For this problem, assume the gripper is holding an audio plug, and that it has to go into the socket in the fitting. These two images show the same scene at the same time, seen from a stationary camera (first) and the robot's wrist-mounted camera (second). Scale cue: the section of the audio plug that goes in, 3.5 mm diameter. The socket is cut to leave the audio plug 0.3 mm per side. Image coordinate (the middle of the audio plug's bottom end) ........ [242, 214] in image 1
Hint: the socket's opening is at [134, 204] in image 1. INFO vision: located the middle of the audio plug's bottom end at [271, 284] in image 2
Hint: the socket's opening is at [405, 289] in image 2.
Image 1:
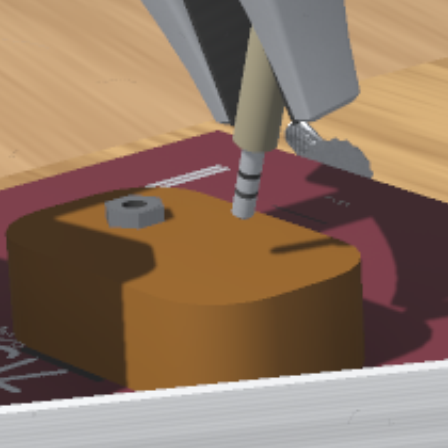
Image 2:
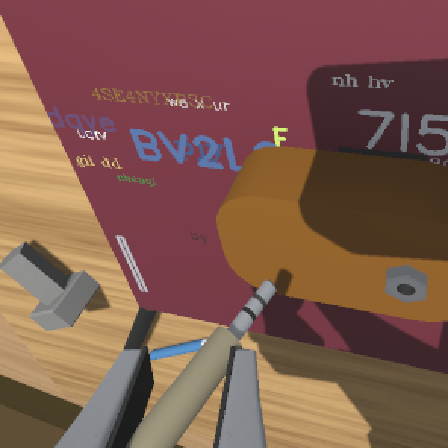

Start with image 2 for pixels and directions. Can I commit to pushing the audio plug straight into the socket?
Not yet. Tilt the audio plug's rear end 19.7 deg right, pivoting on its leading end. Shift the audio plug 29.6 mm right and 3.0 mm towards the camera. Then slide it straight in.
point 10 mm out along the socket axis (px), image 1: [130, 145]
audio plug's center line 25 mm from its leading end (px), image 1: [265, 79]
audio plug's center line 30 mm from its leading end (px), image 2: [169, 419]
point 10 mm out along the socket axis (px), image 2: [404, 335]
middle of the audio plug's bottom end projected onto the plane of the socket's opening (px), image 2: [278, 263]
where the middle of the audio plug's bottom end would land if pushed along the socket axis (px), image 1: [244, 246]
